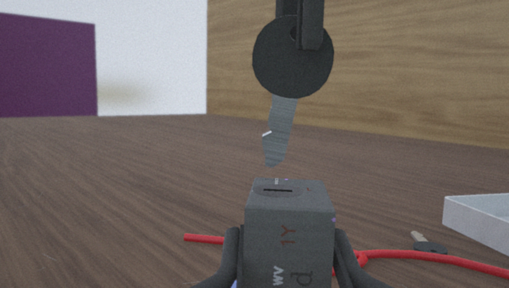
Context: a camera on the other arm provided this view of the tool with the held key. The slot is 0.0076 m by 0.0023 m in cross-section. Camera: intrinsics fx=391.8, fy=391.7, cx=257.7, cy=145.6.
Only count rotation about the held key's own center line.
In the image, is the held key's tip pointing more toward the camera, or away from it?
away
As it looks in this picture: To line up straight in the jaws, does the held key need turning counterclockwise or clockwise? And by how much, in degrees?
counterclockwise, 31 degrees
